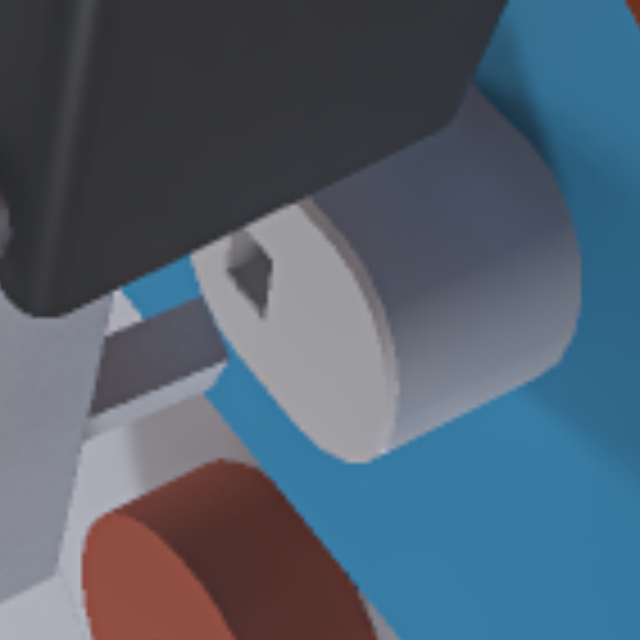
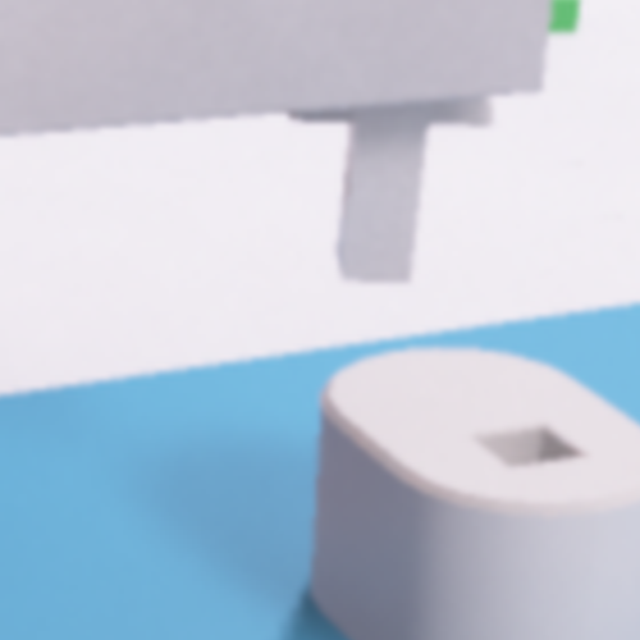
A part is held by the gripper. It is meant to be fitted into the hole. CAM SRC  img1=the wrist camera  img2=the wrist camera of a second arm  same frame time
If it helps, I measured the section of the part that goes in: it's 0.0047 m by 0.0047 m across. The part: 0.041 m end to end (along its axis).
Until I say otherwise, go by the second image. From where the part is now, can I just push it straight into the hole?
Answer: No. Tilt the part's rear end 2° left and 4° away from the camera, pivoting on its leading end. Roll it 22° counterclockwise, as seen from its rear end. Move the part 10.9 mm right and 5.2 mm towards the camera. Then push it straight in.
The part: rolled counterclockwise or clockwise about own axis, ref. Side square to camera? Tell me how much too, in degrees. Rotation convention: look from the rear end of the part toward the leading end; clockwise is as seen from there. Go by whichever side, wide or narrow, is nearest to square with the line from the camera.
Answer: Hard to tell from this view: probably between 0° and 31° counterclockwise. I'd look again from closer, or from another side.
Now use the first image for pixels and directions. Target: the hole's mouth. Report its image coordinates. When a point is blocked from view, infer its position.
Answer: (247, 267)
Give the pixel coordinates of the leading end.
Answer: (208, 341)
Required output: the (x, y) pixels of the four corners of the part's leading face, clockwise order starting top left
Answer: (203, 294), (231, 358), (213, 387), (186, 325)
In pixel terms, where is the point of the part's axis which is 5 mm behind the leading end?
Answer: (142, 369)
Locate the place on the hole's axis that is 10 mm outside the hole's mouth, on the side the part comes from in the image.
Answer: (130, 324)
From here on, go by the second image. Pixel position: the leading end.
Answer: (372, 269)
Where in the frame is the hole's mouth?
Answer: (527, 445)
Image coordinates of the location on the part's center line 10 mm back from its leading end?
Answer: (387, 133)
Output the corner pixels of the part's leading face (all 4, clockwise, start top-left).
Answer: (335, 253), (405, 256), (410, 284), (340, 282)
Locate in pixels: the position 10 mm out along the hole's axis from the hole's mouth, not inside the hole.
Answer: (539, 307)
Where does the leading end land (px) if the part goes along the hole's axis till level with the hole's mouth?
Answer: (364, 403)
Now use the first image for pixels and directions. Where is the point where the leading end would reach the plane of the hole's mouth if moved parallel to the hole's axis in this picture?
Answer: (335, 279)
